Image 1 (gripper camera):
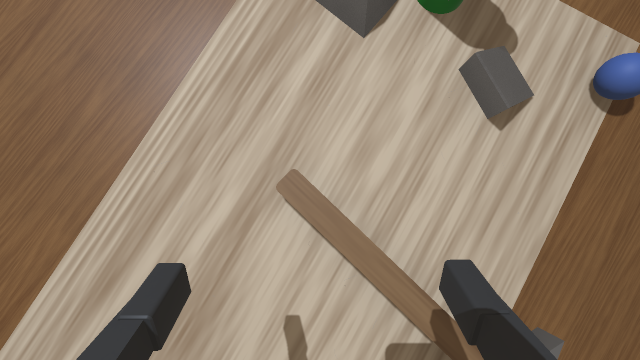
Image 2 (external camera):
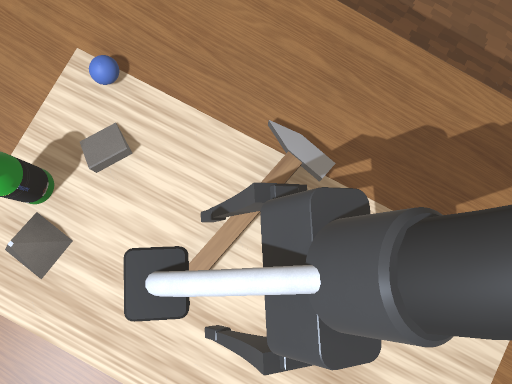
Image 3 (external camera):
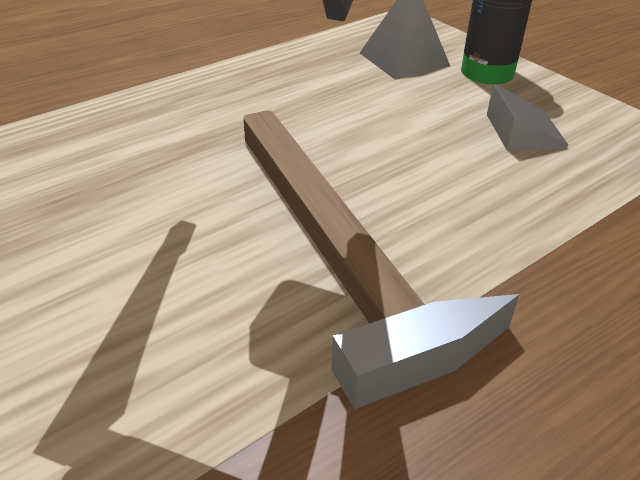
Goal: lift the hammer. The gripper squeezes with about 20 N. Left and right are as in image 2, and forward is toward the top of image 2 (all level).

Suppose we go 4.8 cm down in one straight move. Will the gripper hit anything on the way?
No.
